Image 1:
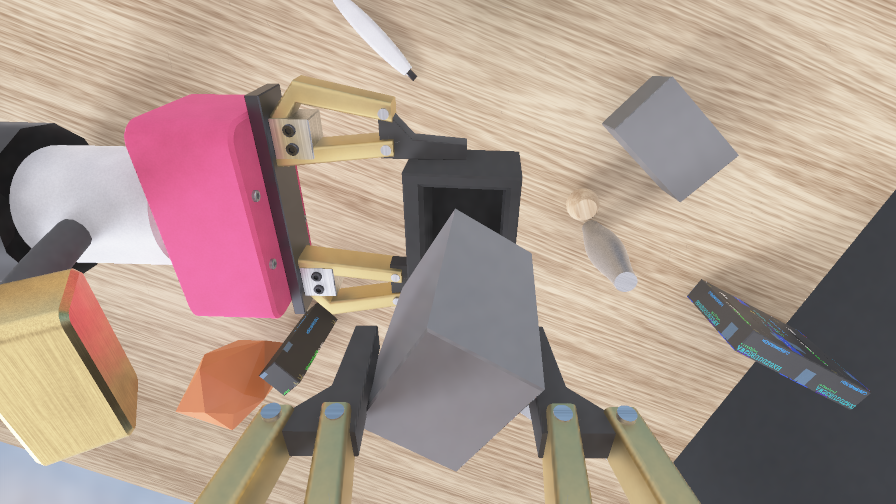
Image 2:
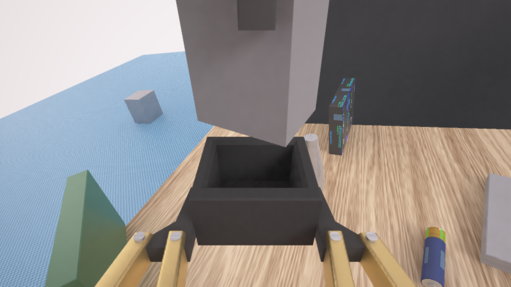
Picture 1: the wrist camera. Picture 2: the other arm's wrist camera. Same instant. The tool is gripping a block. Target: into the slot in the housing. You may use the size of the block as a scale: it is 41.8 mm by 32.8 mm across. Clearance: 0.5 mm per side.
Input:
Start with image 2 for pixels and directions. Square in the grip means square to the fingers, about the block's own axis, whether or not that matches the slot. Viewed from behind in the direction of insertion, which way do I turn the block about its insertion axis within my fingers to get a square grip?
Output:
Anticlockwise
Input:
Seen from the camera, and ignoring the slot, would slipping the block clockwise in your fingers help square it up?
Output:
No
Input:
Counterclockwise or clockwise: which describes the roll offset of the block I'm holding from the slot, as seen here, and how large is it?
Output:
Clockwise, 30°.
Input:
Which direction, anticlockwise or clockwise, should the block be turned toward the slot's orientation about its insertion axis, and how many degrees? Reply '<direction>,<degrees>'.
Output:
anticlockwise,30
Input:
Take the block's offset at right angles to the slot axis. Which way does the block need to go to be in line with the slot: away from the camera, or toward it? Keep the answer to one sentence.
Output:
It needs to go toward the camera.
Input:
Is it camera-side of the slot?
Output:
No.
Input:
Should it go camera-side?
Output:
Yes.
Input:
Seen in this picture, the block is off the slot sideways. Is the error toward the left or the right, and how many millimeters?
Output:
Toward the right, 1 mm
